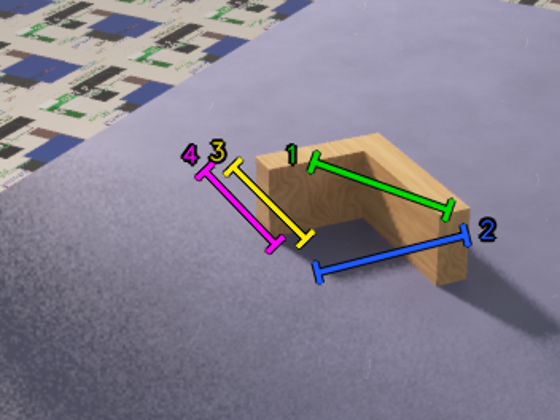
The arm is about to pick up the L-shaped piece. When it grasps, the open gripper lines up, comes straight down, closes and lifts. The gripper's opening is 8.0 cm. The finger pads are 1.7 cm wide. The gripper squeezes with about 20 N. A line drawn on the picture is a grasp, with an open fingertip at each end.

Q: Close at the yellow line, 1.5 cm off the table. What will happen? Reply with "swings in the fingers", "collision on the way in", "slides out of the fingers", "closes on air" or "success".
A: success
